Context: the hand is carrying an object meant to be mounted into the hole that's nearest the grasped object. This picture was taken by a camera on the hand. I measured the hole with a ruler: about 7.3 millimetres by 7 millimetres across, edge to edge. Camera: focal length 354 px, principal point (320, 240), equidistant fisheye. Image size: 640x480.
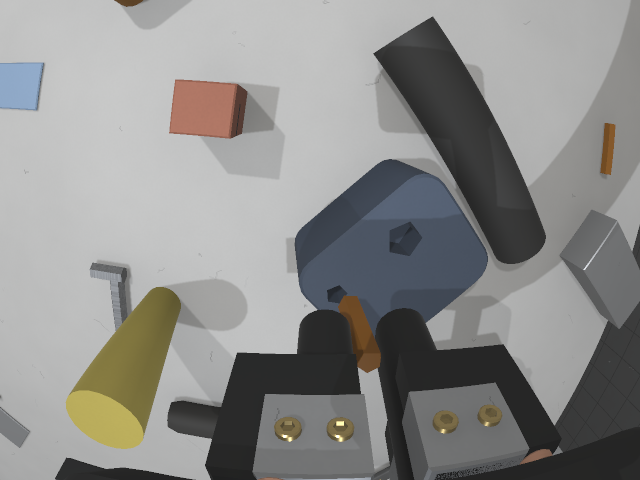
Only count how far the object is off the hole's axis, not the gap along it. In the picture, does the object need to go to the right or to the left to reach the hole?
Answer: It needs to go to the left.

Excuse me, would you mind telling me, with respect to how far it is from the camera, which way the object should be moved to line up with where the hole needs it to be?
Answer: Farther from the camera

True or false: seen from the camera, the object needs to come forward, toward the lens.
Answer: False

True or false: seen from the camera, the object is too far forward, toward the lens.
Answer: True
